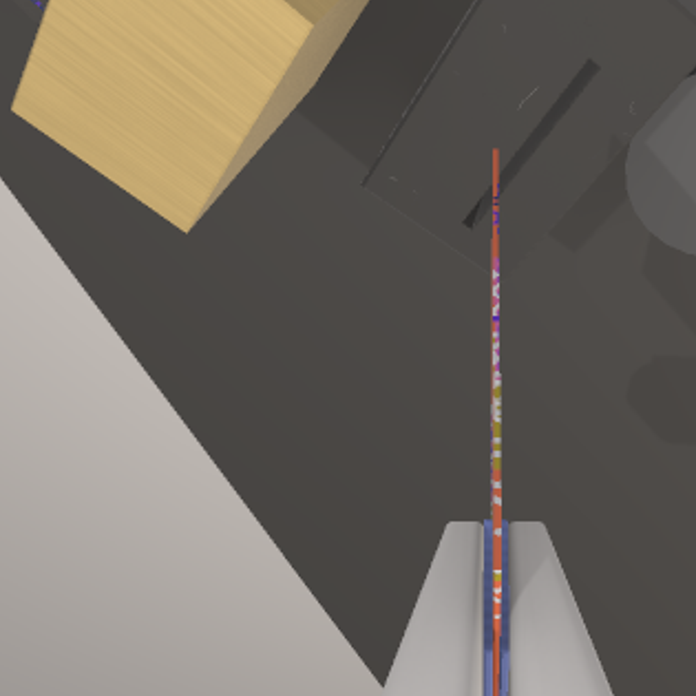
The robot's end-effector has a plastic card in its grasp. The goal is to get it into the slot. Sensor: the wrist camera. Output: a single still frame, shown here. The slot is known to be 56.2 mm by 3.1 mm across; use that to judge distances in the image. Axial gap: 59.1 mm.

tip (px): [494, 267]
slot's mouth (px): [524, 152]
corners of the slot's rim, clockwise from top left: [588, 59], [599, 67], [470, 230], [461, 223]
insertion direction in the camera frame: [0.16, -0.68, 0.72]
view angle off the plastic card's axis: 39.2 degrees
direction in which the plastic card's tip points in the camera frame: [0.00, -0.77, 0.63]
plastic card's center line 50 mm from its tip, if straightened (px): [445, 432]
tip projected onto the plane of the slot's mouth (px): [530, 145]
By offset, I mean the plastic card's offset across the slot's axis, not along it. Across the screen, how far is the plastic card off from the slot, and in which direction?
0.9 mm to the right
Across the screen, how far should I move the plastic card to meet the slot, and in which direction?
0.9 mm to the left
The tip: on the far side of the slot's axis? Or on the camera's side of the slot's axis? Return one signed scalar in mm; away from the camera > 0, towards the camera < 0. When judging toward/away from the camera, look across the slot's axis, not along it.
-2.3
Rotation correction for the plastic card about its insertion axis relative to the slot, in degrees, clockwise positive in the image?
+33.9
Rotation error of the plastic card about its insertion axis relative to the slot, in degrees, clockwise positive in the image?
-33.9
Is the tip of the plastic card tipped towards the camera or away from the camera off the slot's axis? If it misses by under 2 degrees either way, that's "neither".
towards
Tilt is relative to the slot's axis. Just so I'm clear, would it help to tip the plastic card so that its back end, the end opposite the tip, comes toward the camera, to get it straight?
Yes
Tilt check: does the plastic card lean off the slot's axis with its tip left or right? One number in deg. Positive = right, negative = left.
-10.7
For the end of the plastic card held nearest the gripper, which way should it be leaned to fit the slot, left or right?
left
